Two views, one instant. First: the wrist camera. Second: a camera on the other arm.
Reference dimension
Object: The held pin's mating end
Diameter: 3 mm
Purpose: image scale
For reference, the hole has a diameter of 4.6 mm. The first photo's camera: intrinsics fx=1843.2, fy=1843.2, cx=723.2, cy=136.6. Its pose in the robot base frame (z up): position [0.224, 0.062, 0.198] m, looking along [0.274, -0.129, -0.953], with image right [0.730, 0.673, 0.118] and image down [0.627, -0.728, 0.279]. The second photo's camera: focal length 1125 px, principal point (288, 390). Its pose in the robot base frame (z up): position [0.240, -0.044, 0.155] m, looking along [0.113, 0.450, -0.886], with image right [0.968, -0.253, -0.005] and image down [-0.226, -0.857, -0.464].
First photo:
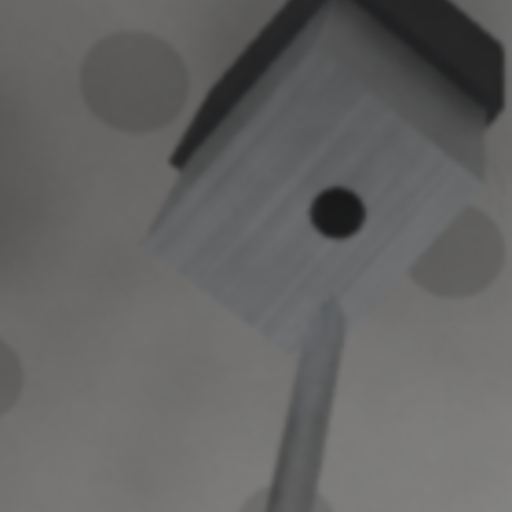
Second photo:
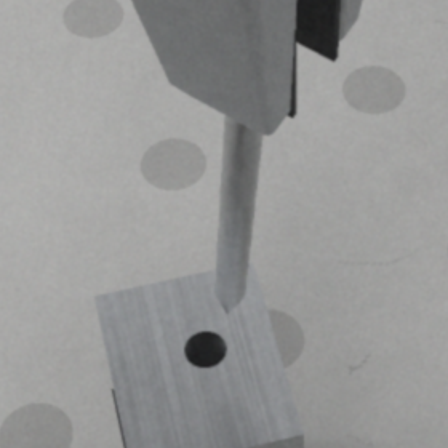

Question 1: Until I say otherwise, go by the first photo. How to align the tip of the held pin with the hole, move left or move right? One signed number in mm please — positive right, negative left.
-1.2
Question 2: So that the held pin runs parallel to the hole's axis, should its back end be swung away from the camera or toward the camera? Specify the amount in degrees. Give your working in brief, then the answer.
If it were straight, the held pin would be seen about 22° from end-on
It's seen about 29° from end-on
Its back end leans 29 - 22 = 7° away from the camera, so its tip points toward the camera
Final answer: 7 deg toward
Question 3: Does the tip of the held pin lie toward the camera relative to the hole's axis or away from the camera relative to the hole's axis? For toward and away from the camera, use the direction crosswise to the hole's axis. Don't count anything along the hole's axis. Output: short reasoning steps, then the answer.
The first photo: tip at (332, 296), hole at (337, 213)
The second photo: tip at (228, 312), hole at (205, 349)
Let g be the gap along the axis, d the offset away from the first photo's camera, and s the offset to the right in the first photo
s ≈ 1.2 mm
In the first photo it looks 6.4 mm out along the axis: 0.33 g + 0.94 d - 0.01 s = 6.4
In the second photo it looks 3.3 mm out along the axis: 0.5 g - 0.73 d + 0.46 s = 3.3
Solving: g = 10.2 mm, d = 3.2 mm
Final answer: away
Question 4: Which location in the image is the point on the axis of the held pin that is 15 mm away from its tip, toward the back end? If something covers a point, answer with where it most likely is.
(312, 396)
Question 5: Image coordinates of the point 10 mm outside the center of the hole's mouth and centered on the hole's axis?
(327, 254)
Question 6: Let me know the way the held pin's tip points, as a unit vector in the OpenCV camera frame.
[-0.10, -0.39, 0.91]
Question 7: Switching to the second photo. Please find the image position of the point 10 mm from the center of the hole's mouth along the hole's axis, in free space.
(198, 299)
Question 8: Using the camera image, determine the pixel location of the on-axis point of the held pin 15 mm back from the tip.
(234, 233)
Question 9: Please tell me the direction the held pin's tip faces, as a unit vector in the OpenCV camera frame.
[-0.09, 0.39, 0.92]
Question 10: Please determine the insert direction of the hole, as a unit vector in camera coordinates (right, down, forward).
[0.01, 0.46, 0.89]
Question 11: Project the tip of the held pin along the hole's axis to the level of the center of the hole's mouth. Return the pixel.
(233, 363)
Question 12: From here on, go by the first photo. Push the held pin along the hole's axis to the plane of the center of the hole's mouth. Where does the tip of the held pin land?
(342, 252)
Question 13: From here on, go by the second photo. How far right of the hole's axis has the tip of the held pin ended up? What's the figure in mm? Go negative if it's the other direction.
2.8
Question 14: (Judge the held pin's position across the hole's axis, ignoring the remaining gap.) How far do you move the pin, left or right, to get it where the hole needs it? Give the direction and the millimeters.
2.8 mm left
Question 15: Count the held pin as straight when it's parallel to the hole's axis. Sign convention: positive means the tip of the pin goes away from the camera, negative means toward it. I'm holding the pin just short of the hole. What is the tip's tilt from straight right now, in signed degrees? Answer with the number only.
5
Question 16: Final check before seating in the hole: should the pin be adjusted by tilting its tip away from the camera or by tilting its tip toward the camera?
It should be adjusted by tilting its tip 5° toward the camera.
